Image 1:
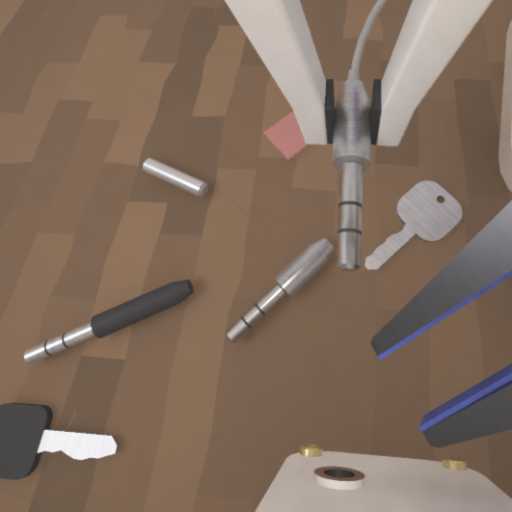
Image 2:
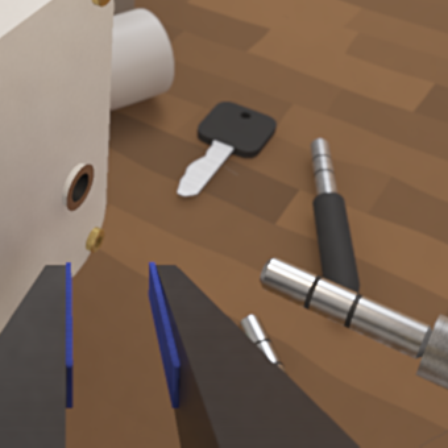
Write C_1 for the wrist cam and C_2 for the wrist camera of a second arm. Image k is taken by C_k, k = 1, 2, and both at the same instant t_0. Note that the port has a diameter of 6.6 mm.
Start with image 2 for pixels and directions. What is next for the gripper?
Shift the held connector 1 mm further from the camera. Then guide it straight in.
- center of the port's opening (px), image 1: (339, 473)
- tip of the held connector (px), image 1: (348, 270)
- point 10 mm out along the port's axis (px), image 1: (341, 416)
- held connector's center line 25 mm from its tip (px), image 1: (350, 180)
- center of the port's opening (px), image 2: (80, 187)
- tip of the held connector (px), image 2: (264, 270)
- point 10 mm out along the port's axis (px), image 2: (121, 206)
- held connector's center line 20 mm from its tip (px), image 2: (370, 318)
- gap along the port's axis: 41 mm
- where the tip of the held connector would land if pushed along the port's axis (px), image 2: (78, 186)
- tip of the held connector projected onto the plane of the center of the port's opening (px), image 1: (343, 474)
